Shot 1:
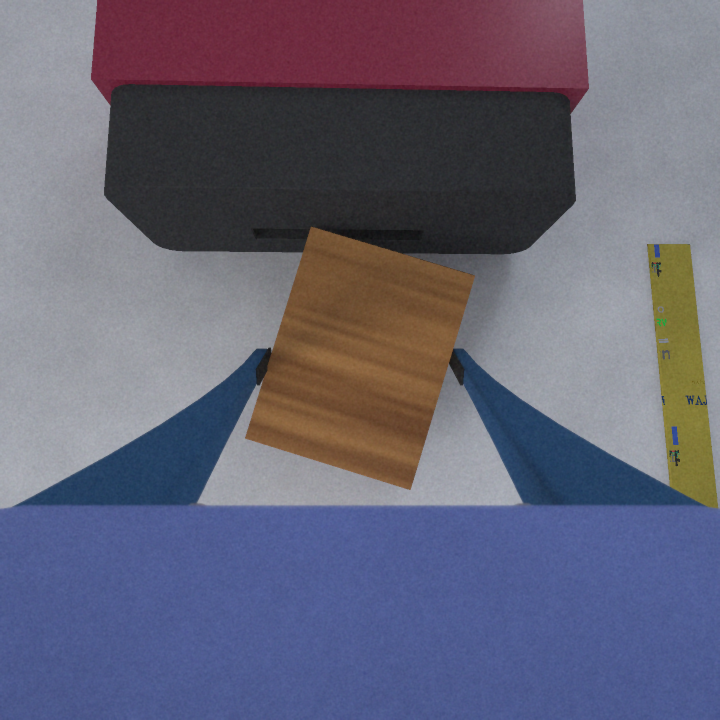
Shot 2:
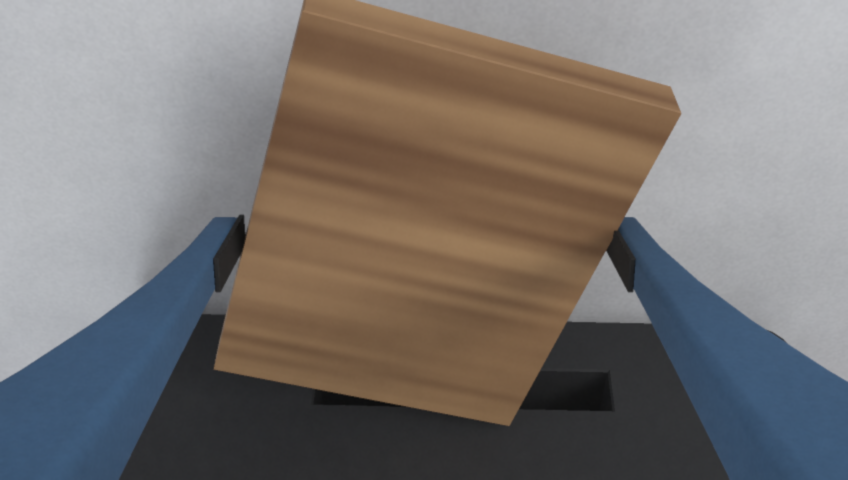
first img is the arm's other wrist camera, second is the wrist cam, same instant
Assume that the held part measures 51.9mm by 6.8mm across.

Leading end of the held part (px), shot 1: (392, 253)
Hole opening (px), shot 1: (338, 235)

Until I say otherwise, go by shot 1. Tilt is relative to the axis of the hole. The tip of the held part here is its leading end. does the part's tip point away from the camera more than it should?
no
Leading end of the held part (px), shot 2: (366, 384)
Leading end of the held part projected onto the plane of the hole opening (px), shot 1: (392, 228)
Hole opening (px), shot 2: (462, 386)

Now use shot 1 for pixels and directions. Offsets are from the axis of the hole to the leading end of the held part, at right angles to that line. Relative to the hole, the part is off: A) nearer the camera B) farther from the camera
A
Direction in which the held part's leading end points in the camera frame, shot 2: [-0.29, 0.74, 0.60]
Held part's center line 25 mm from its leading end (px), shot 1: (368, 330)

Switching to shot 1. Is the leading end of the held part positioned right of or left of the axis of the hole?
Right

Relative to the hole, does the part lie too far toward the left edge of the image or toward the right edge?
It lies too far toward the right edge.

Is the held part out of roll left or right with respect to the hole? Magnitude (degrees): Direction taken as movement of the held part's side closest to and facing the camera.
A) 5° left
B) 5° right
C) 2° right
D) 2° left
D

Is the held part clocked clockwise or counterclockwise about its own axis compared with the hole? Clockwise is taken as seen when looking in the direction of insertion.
Counterclockwise

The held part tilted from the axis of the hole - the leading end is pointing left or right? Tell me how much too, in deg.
17° right

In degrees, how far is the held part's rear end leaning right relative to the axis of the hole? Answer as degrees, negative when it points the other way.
-17
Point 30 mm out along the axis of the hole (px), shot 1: (337, 326)
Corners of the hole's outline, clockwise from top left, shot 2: (318, 364), (607, 371), (612, 410), (313, 403)
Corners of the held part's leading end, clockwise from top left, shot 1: (311, 226), (475, 275), (470, 279), (313, 232)
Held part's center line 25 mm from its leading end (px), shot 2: (407, 280)
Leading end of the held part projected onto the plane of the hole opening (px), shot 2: (368, 411)
